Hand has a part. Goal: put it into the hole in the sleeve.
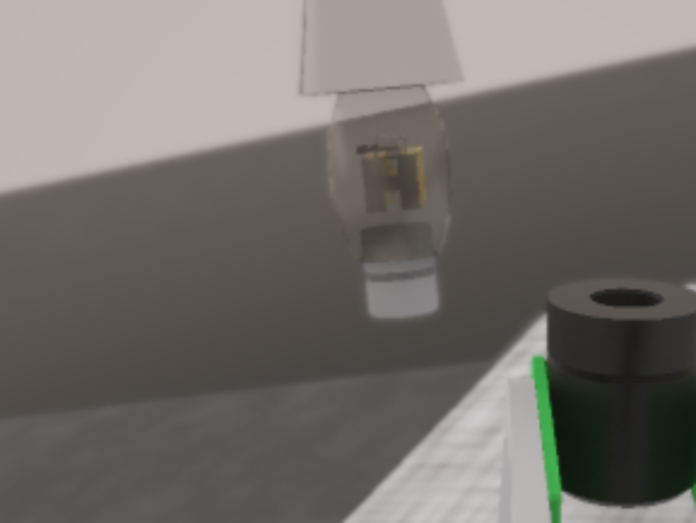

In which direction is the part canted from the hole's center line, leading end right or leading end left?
Right

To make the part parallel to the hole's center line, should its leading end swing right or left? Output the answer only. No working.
Left

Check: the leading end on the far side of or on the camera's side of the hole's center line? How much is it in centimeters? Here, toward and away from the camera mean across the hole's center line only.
Camera's side, 2.4 cm

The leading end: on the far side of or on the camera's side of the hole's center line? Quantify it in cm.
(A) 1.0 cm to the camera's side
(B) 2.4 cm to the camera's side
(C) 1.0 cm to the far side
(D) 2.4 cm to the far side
B

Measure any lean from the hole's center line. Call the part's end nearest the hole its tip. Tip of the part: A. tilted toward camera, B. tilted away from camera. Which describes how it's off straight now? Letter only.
A

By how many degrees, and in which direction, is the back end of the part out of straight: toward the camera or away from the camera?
6°, away from the camera

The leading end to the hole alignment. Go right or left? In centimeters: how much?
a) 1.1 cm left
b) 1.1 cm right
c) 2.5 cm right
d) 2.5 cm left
c

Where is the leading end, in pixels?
(404,311)

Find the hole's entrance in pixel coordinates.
(626,297)

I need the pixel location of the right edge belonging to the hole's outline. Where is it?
(660,298)

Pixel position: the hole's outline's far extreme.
(624,289)

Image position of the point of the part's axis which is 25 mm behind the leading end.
(378,64)

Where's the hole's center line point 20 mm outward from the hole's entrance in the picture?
(633,133)

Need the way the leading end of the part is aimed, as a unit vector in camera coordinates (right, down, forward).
[0.09, 0.98, 0.19]

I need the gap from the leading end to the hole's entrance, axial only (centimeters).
0.5 cm

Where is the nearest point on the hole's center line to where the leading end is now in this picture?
(628,260)

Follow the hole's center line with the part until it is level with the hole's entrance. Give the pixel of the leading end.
(404,355)
